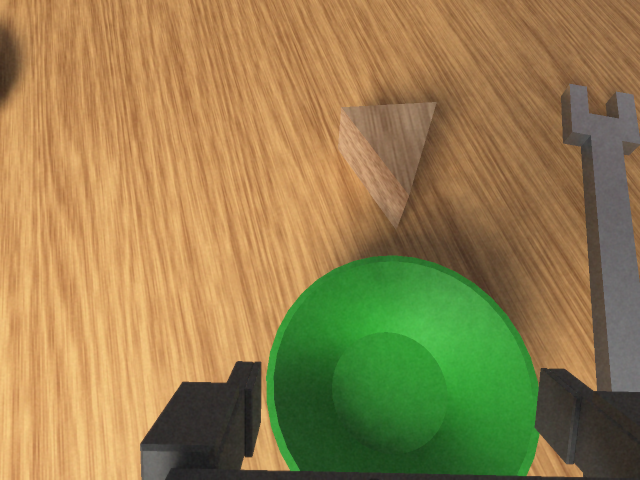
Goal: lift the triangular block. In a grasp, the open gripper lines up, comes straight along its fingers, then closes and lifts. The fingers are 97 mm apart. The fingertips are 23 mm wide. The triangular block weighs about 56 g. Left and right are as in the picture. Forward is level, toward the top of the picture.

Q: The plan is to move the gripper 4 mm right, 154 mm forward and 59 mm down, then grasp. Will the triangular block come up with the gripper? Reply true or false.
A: true

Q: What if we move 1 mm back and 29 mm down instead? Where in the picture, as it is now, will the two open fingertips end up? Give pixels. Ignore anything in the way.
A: (269, 404) and (504, 409)

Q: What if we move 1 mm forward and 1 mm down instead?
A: (262, 389) and (534, 396)

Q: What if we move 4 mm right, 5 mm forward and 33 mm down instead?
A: (279, 389) and (505, 394)
